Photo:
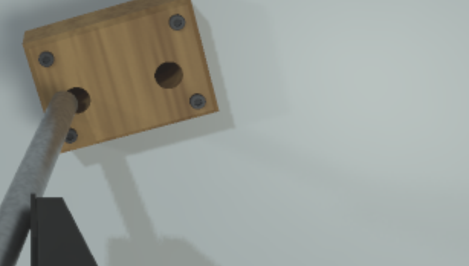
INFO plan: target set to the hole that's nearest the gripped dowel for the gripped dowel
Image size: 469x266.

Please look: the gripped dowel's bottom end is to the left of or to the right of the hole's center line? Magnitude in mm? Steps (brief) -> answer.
Tip at [64, 103], hole at [76, 100]
Gap along the axis ≈ 1.2 mm
Pushed straight in, it lands at [64, 101]
Its miss has a component of 12.2 px left
Scale that way ≈ 3.5 px/mm
Offset = 12.2 / 3.5 = 3.5 mm
Answer: 3.5 mm left
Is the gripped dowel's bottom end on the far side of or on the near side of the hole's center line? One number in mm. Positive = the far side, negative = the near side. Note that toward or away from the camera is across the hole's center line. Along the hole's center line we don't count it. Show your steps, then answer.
Tip at [64, 103], hole at [76, 100]
Gap along the axis ≈ 1.2 mm
Pushed straight in, it lands at [64, 101]
Its miss has a component of 0.4 px to the far side
Scale that way ≈ 3.32 px/mm
Offset = 0.4 / 3.32 = 0.1 mm
Answer: 0.1
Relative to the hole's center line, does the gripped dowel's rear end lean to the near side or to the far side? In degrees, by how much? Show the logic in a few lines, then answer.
Tip at [64, 103]
50 mm back along its center line: [18, 209]
If it were straight, that would be at [69, 182]
The difference has a component of 27.1 px to the far side
At about 4.33 px/mm, that's 27.1 / 4.33 = 6.3 mm
Its rear end leans asin(6.3 / 50) = 7° that way, so its tip points to the near side
Answer: 7° to the far side
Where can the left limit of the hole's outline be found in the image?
[62, 101]
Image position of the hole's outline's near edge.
[75, 87]
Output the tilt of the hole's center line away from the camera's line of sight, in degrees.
19
